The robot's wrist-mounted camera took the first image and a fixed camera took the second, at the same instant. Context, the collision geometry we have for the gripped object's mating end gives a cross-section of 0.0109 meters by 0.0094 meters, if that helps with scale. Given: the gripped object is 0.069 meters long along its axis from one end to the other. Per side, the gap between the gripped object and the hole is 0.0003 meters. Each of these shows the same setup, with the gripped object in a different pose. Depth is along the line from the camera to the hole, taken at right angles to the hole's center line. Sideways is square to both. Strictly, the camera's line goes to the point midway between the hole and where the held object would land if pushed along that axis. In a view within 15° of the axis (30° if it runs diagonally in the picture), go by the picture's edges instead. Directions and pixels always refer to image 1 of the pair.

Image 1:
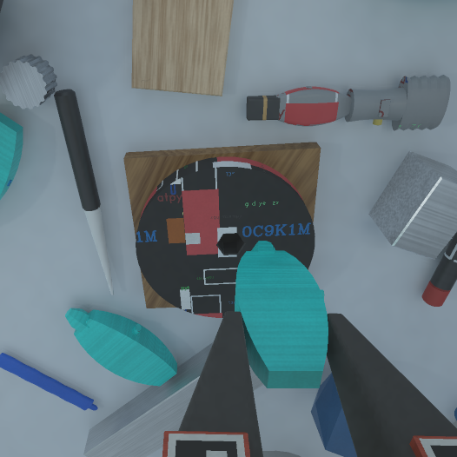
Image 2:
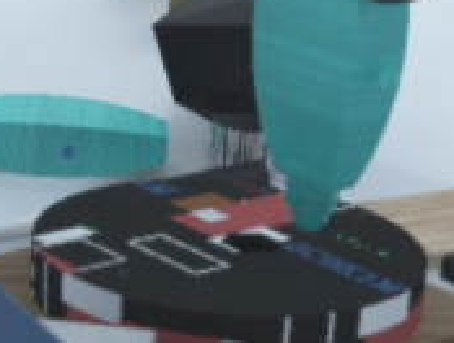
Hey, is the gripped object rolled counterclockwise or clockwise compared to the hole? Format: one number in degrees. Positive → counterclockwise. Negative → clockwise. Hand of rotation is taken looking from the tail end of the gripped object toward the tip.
-3
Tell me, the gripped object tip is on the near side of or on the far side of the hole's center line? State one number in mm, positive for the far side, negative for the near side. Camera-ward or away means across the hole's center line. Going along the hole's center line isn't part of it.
-1
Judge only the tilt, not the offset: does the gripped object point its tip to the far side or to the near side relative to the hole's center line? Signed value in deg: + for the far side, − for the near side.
0
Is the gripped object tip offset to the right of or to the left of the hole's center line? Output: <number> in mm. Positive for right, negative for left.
13

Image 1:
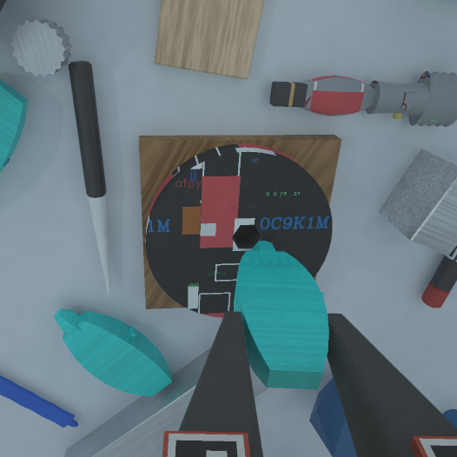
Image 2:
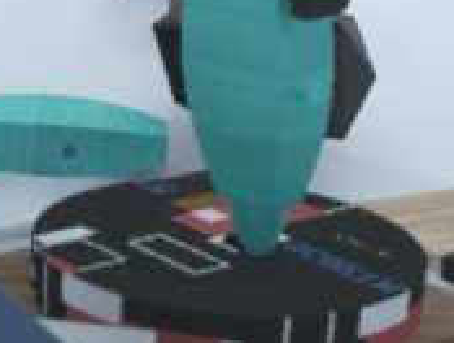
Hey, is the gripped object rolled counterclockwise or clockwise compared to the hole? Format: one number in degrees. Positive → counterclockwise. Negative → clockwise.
-2
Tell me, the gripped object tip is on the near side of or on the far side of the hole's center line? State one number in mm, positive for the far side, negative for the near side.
6
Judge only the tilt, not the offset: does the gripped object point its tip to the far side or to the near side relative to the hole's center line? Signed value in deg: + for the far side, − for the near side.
0
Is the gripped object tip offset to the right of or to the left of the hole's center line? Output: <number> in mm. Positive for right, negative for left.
4

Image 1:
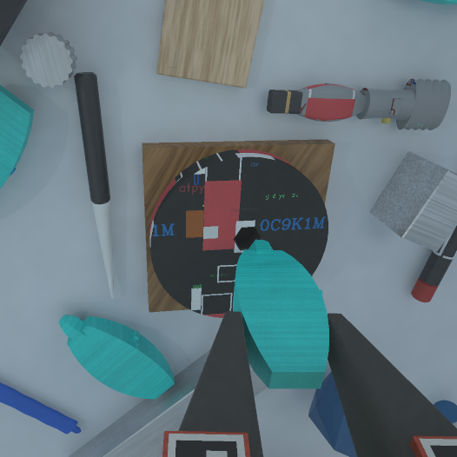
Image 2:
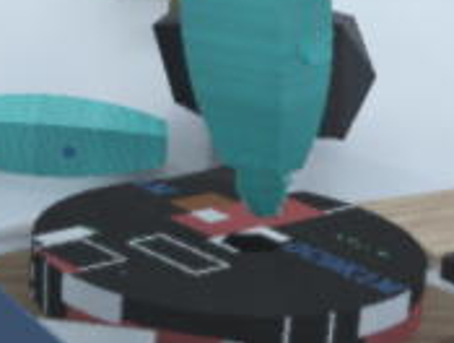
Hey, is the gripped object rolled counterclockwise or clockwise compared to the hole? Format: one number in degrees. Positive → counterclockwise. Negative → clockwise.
0
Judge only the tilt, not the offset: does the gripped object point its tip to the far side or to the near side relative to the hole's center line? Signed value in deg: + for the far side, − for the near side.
-1
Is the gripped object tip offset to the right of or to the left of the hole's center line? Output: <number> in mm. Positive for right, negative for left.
3

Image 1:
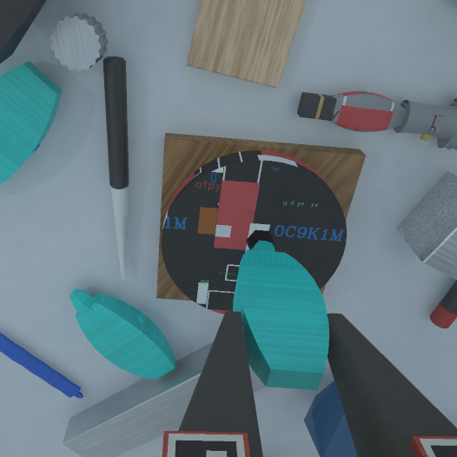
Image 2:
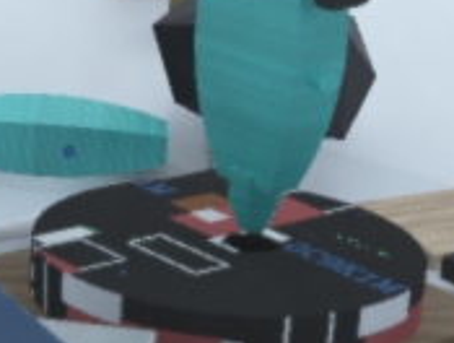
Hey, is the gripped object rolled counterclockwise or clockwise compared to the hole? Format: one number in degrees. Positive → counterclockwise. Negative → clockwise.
0
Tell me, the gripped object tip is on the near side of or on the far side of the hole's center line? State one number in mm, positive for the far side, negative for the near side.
0
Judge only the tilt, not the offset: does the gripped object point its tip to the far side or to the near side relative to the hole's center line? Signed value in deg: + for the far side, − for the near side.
0
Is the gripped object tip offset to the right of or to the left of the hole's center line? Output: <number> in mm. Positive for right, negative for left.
0
